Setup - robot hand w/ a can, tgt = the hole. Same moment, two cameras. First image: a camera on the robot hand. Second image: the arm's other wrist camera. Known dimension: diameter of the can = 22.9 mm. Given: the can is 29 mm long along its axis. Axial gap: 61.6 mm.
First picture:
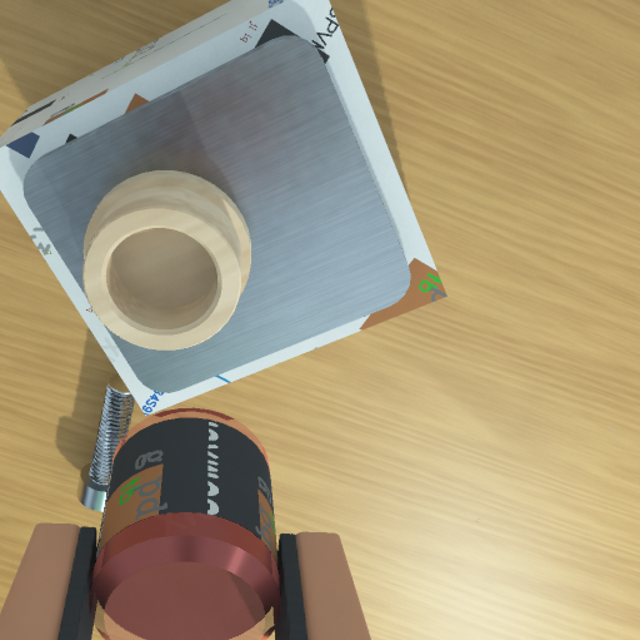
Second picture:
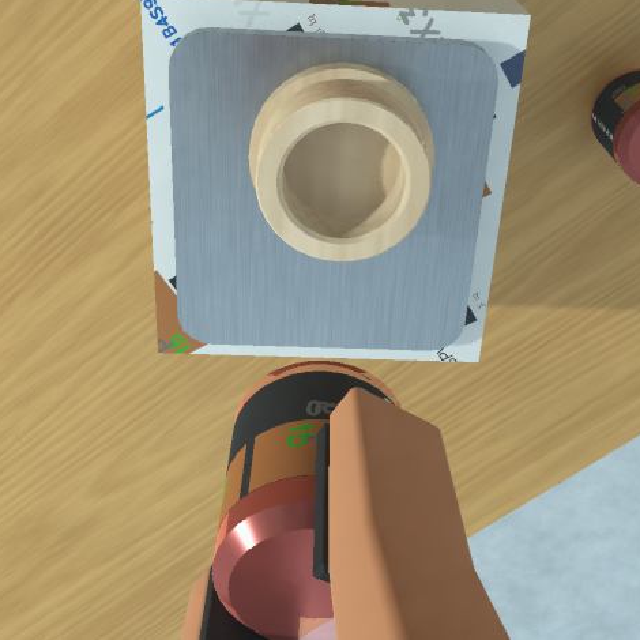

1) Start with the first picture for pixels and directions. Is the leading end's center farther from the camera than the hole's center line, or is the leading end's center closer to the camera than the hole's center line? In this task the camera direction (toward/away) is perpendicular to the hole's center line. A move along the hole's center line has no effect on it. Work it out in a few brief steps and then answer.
The first picture: leading end at (191, 464), hole at (161, 282)
The second picture: leading end at (320, 420), hole at (343, 184)
Let g be the gap along the axis, d the offset away from the first picture's camera, and s the offset to the right in the first picture
s ≈ 10.5 mm
In the first picture it looks 24.9 mm out along the axis: 0.44 g + 0.89 d - 0.06 s = 24.9
In the second picture it looks 31.7 mm out along the axis: 0.38 g - 0.64 d + 0.67 s = 31.7
Solving: g = 61.8 mm, d = -1.9 mm
Final answer: closer
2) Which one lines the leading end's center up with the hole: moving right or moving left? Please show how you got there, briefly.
Leading end at (191, 464), hole at (161, 282)
Gap along the axis ≈ 61.6 mm
Pushed straight in, it lands at (211, 282)
Its miss has a component of 49.4 px right
Scale that way ≈ 4.72 px/mm
Offset = 49.4 / 4.72 = 10.5 mm
Final answer: left
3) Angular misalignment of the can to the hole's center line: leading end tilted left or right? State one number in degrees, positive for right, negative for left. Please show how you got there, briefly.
Leading end at (191, 464)
20 mm back along its center line: (187, 564)
If it were straight, that would be at (179, 563)
The difference has a component of 7.1 px right
At about 7.91 px/mm, that's 7.1 / 7.91 = 0.9 mm
Its rear end leans asin(0.9 / 20) = 3° that way, so its leading end points left
Final answer: -3
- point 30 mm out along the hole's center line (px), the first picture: (144, 354)
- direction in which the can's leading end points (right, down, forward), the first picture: [-0.01, -0.50, 0.86]
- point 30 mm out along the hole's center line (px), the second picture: (349, 254)
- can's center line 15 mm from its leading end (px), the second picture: (318, 499)
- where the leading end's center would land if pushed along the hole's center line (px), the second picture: (318, 228)
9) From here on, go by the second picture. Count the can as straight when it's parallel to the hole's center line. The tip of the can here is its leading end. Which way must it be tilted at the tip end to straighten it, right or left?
left
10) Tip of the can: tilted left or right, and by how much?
Right by 2°
